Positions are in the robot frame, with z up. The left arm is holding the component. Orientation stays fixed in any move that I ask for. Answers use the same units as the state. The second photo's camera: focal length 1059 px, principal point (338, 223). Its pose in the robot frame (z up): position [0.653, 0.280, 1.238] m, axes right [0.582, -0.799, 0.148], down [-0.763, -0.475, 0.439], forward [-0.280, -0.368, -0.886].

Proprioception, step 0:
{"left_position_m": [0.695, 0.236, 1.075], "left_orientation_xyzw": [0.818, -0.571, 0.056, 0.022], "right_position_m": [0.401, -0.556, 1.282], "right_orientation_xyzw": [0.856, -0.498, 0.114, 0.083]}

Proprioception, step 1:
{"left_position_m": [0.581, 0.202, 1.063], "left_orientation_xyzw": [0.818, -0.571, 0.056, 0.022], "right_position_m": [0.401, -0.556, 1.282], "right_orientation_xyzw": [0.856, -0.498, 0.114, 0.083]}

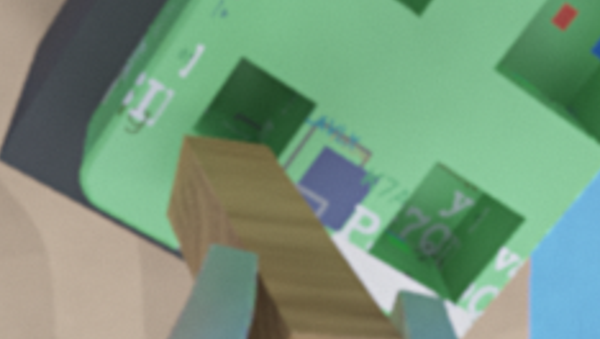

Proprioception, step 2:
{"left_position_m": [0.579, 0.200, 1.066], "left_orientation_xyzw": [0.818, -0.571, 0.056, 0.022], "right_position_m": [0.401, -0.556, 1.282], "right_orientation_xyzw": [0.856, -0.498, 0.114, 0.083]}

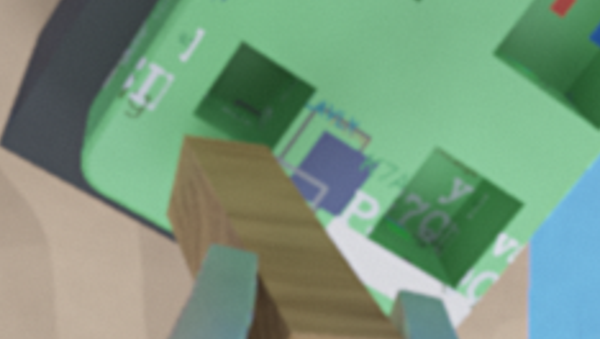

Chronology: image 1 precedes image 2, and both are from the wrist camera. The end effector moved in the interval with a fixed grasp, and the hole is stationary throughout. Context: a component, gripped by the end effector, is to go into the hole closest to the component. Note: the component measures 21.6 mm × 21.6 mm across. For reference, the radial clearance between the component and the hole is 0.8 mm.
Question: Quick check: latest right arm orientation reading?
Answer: [0.856, -0.498, 0.114, 0.083]
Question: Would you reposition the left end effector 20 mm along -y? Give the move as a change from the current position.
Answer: [0.000, -0.020, 0.000]
